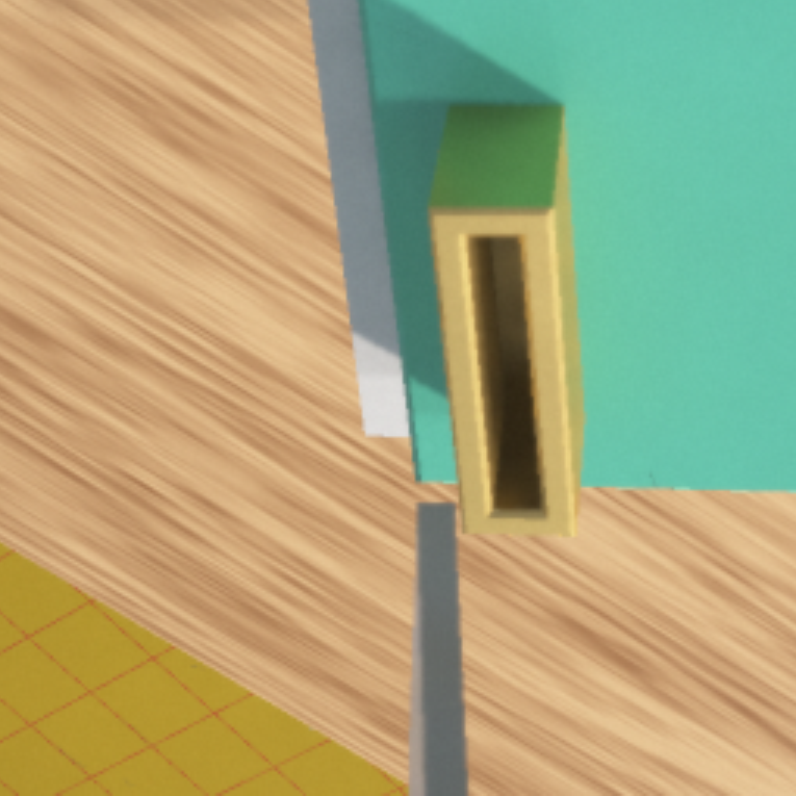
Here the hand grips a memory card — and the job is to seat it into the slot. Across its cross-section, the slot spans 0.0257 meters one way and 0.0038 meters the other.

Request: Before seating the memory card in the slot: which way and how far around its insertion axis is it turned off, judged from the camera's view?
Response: clockwise 7°
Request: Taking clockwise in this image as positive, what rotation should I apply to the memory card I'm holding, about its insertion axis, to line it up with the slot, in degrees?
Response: -7°
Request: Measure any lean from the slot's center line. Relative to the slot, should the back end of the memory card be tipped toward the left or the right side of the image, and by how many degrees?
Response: Toward the left side, 9 degrees
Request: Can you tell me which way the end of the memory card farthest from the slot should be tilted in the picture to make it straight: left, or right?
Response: Left
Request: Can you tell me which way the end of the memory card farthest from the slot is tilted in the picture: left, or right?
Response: Right
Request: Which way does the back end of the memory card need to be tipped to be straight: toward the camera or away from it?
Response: The back end needs to be tipped toward the camera.
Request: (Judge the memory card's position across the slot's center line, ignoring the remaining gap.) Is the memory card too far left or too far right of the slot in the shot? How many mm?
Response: Left, 2.5 mm
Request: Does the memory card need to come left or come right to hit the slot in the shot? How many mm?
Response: Right, 2.5 mm
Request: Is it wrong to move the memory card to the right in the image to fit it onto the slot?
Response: No
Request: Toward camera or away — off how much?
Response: 6.5 mm toward the camera.
